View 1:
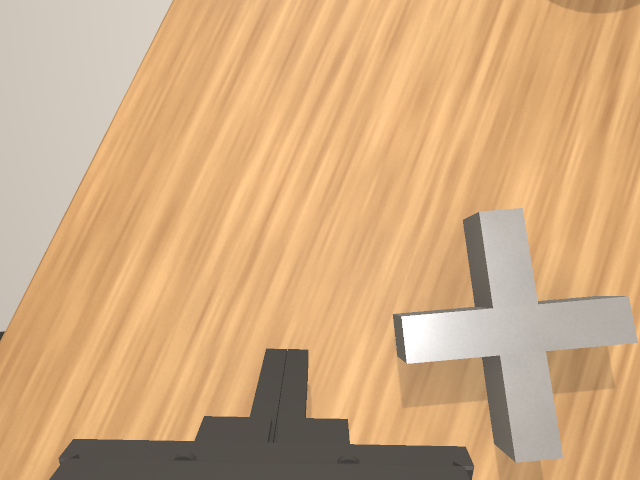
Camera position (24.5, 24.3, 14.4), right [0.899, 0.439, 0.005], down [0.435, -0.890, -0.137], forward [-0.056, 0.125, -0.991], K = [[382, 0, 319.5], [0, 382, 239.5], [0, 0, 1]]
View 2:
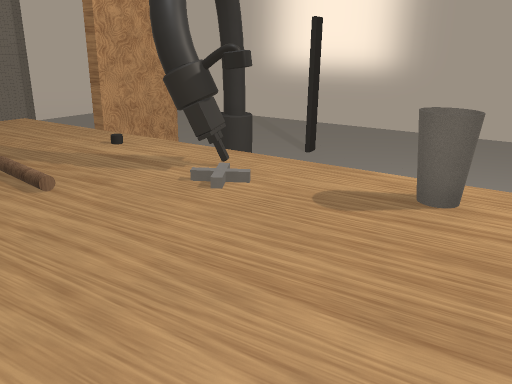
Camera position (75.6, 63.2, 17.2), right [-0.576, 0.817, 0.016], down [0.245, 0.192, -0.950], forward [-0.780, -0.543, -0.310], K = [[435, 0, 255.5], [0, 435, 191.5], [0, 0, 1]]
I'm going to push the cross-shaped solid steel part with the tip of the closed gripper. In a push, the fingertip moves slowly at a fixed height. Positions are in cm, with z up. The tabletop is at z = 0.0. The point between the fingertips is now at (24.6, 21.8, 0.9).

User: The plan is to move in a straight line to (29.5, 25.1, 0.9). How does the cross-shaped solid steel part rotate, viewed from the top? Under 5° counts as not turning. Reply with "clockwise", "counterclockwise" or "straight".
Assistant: straight
